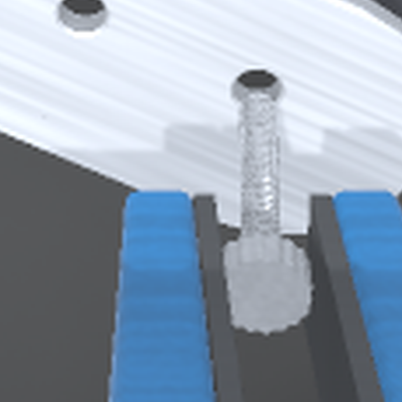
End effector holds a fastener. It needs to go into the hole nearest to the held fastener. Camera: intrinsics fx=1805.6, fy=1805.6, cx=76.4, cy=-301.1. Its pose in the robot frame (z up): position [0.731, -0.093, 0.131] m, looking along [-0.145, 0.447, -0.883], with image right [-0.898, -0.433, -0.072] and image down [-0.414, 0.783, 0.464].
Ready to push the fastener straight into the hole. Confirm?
Yes. It's lined up and straight, so push it straight in.
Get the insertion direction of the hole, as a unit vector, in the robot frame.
[0.00, 0.00, -1.00]
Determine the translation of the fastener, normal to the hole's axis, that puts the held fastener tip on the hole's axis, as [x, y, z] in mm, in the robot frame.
[-0.1, 0.2, 0.0]
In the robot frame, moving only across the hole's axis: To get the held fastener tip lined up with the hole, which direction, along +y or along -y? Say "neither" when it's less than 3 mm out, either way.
neither
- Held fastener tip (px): (257, 105)
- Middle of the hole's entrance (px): (257, 90)
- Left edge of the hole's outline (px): (233, 90)
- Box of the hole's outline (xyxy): [233, 72, 281, 109]
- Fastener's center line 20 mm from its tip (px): (262, 287)
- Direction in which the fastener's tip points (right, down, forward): [0.07, -0.46, 0.89]
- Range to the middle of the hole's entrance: 15.4 cm
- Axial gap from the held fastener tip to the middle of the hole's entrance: 2.1 mm
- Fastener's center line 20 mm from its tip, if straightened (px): (262, 289)
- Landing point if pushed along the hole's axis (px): (257, 89)
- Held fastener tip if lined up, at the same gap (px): (257, 107)
